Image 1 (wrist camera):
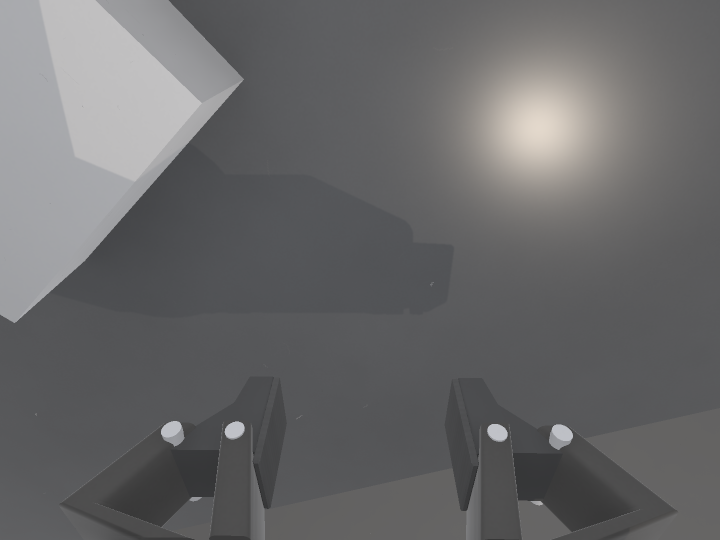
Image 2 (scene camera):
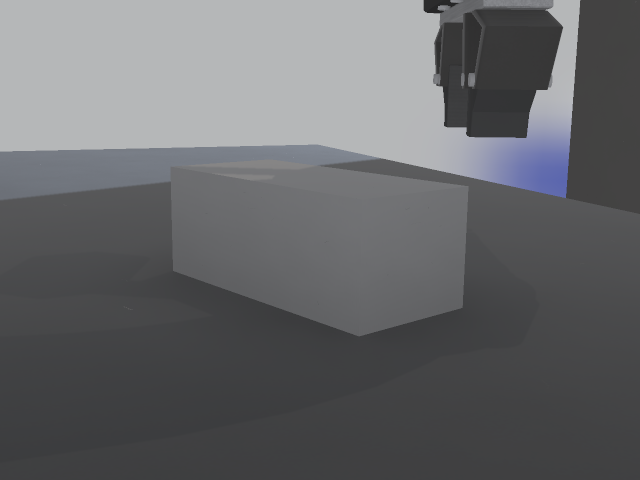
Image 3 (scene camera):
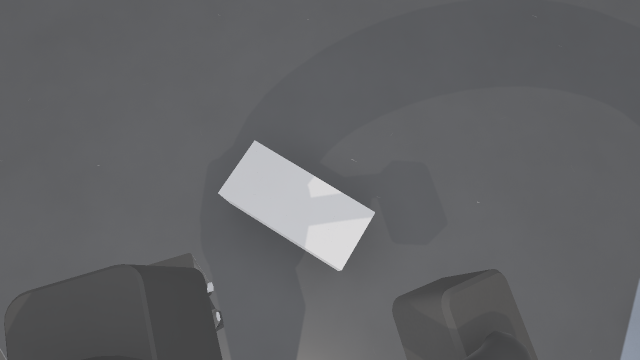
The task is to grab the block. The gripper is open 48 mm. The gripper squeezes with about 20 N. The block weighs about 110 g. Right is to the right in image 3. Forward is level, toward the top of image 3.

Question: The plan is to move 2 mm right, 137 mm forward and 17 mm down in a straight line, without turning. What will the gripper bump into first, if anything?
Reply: The block
